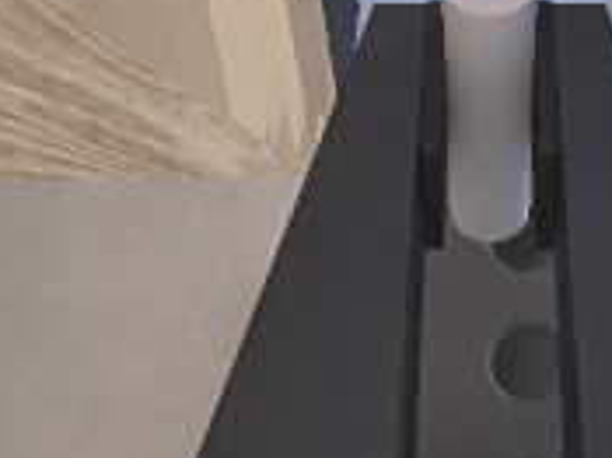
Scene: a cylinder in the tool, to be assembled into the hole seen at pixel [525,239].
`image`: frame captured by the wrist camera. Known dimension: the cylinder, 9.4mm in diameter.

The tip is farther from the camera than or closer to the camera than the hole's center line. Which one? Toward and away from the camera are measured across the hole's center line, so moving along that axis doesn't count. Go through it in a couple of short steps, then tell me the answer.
Tip at [489, 207], hole at [525, 239]
Gap along the axis ≈ 20.0 mm
Pushed straight in, it lands at [492, 300]
Its miss has a component of 61.6 px closer to the camera
Scale that way ≈ 6.54 px/mm
Offset = 61.6 / 6.54 = 9.4 mm
=> Closer

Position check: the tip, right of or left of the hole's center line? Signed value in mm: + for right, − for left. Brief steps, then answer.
Tip at [489, 207], hole at [525, 239]
Gap along the axis ≈ 20.0 mm
Pushed straight in, it lands at [492, 300]
Its miss has a component of 34.3 px left
Scale that way ≈ 7.47 px/mm
Offset = 34.3 / 7.47 = 4.6 mm
=> -4.6

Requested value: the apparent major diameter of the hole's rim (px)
71

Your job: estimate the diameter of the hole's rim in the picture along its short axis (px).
60

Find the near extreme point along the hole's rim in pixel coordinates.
[526, 270]

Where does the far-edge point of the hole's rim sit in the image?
[525, 209]

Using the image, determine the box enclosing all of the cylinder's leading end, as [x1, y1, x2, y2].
[450, 176, 528, 241]

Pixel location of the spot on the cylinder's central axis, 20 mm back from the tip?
[489, 95]

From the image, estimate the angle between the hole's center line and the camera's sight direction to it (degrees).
35

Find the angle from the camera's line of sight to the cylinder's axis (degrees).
36

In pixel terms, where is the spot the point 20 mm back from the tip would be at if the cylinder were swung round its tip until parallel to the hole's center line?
[486, 95]
